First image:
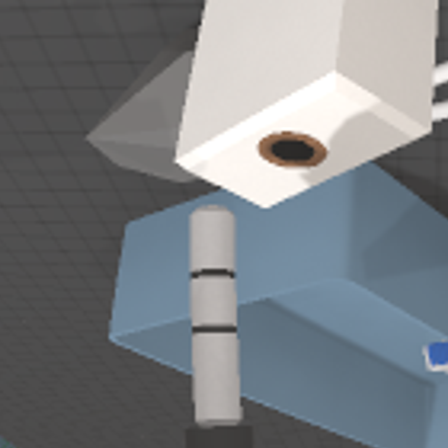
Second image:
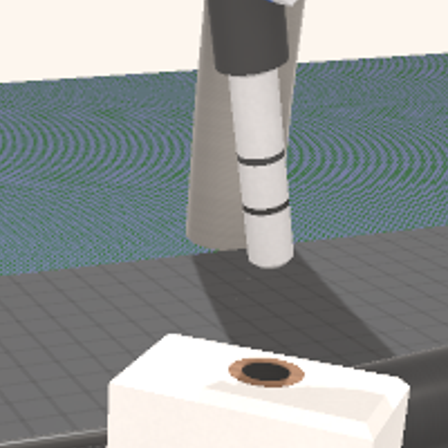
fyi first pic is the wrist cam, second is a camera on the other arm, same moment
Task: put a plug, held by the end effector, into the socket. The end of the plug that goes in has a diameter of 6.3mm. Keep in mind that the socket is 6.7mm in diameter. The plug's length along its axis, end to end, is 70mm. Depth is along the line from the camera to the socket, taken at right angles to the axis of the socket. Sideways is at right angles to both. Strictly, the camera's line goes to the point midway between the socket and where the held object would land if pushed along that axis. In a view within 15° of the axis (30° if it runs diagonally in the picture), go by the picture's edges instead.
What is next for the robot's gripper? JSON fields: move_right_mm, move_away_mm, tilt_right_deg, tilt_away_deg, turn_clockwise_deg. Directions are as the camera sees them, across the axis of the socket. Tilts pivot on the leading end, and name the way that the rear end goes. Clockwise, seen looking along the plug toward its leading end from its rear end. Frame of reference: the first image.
{"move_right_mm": 10.5, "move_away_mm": 3.0, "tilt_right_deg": -8, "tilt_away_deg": -13, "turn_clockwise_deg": 0}

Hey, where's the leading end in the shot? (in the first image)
[212, 209]

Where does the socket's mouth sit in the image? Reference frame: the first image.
[292, 150]

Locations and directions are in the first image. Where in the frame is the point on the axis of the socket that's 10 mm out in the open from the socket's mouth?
[285, 210]

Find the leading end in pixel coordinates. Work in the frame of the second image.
[271, 261]

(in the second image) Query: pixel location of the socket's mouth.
[266, 371]

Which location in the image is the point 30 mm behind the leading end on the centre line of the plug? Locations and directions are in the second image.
[251, 61]

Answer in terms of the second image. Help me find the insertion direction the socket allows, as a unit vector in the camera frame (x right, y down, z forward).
[0.01, 0.91, 0.41]

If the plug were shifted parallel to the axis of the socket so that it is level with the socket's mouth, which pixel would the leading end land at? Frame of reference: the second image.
[264, 342]

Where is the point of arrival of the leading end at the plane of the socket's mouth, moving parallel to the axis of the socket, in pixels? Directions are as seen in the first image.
[223, 131]
